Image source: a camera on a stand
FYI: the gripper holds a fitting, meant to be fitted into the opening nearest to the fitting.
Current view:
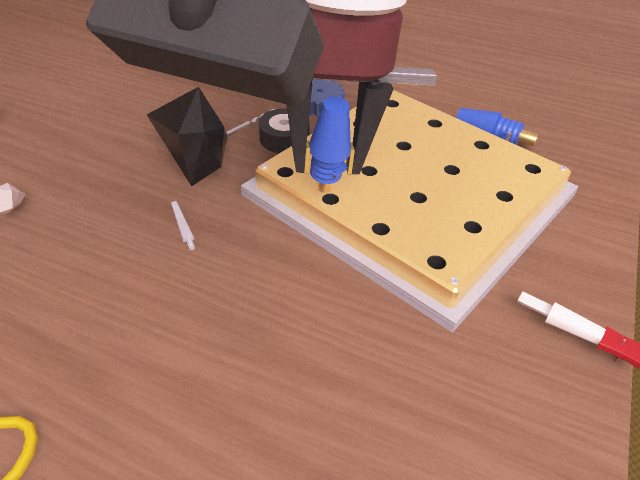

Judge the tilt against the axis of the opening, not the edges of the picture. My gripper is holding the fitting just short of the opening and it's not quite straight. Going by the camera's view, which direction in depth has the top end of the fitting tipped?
Toward the camera
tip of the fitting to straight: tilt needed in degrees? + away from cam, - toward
-6°
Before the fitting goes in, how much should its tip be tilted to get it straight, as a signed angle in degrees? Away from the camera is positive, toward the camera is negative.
-6°
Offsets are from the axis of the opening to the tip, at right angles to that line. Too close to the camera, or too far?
Too close.
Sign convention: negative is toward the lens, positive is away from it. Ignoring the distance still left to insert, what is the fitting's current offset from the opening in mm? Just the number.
-2.9
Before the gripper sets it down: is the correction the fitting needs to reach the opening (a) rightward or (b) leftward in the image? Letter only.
a
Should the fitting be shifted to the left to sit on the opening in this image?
No
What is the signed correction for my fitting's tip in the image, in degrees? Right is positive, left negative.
4°
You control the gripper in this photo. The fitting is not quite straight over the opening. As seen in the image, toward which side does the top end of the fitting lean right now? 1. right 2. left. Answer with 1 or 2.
1
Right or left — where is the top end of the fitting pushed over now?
It is pushed over to the right.
